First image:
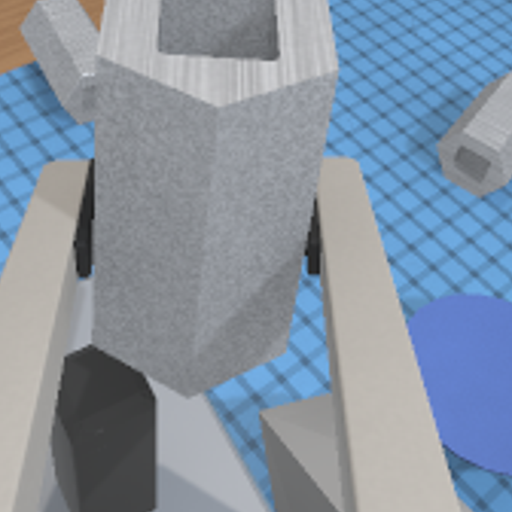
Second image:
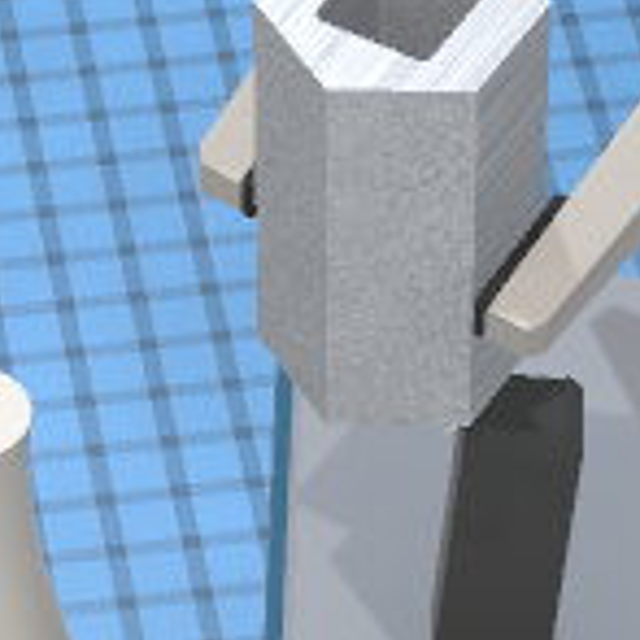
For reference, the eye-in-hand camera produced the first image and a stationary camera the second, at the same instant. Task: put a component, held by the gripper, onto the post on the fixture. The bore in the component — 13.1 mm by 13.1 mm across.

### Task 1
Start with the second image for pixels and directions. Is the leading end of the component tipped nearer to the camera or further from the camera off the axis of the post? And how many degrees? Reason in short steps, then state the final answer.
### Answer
If it were straight, the component would be seen about 49° from end-on
It's seen about 44° from end-on
Its tail end leans 49 - 44 = 5° nearer to the camera, so its leading end points further from the camera
Answer: further, 5 deg
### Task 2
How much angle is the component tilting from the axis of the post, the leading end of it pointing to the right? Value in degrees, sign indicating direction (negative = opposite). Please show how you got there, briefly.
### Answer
Leading end at x=398, y=338
30 mm back along its center line: x=400, y=130
If it were straight, that would be at x=427, y=115
The difference has a component of 24.5 px to the left
At about 9.93 px/mm, that's 24.5 / 9.93 = 2.5 mm
Its tail end leans asin(2.5 / 30) = 5° that way, so its leading end points to the right
Answer: +5
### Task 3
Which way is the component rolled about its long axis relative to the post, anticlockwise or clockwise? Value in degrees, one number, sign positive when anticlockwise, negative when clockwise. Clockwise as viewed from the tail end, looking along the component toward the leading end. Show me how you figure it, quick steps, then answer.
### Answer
Across its leading end, its midline runs from x=293, y=294 to x=504, y=383
Matched to the post, that would run from x=276, y=336 to x=520, y=341
So it's rolled about 29° clockwise
Answer: -29
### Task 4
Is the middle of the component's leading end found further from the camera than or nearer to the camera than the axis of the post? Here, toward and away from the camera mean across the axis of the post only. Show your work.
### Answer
The second image: leading end at x=398, y=338, post at x=525, y=402
The first image: leading end at x=190, y=305, post at x=97, y=378
Let g be the gap along the axis, d the offset away from the second image's camera, and s the offset to the right in the second image
s ≈ -14.1 mm
In the second image it looks 4.6 mm out along the axis: 0.75 g + 0.66 d + 0.01 s = 4.6
In the first image it looks 7.8 mm out along the axis: 0.48 g - 0.85 d - 0.22 s = 7.8
Solving: g = 7.5 mm, d = -1.3 mm
Answer: nearer
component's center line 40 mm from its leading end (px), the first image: x=213, y=76
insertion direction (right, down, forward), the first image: [-0.05, 0.76, 0.65]
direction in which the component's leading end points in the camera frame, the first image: [-0.09, 0.83, 0.56]
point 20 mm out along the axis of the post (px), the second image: x=547, y=258
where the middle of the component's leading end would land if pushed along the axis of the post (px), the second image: x=391, y=392
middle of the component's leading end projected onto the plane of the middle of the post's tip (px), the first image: x=189, y=334
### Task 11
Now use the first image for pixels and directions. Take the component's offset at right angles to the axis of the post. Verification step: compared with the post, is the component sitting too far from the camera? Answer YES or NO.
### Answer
YES
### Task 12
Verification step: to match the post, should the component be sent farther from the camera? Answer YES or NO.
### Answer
NO
